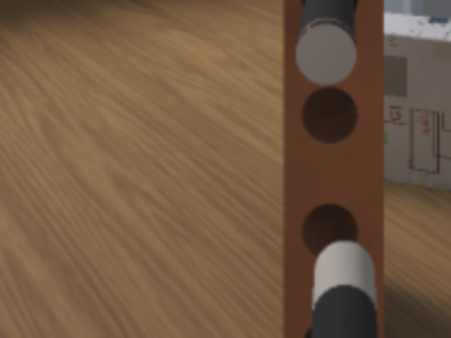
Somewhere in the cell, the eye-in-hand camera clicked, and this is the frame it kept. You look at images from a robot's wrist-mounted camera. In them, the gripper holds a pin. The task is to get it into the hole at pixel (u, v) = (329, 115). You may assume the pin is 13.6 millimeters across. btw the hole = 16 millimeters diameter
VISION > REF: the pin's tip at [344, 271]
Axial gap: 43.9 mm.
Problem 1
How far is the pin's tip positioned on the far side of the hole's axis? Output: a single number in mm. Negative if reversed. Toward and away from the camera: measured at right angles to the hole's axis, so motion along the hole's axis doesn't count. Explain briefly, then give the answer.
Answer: Tip at [344, 271], hole at [329, 115]
Gap along the axis ≈ 43.9 mm
Pushed straight in, it lands at [344, 177]
Its miss has a component of 61.9 px to the far side
Scale that way ≈ 3.53 px/mm
Offset = 61.9 / 3.53 = 17.5 mm
Answer: +17.5

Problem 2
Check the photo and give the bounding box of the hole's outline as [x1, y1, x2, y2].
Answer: [301, 87, 357, 143]

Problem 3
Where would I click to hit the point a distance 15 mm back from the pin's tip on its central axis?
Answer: [344, 314]

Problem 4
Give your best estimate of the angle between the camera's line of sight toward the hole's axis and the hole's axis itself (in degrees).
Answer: 22 degrees

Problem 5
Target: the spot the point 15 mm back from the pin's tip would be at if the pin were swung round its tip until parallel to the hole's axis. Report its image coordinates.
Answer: [344, 314]
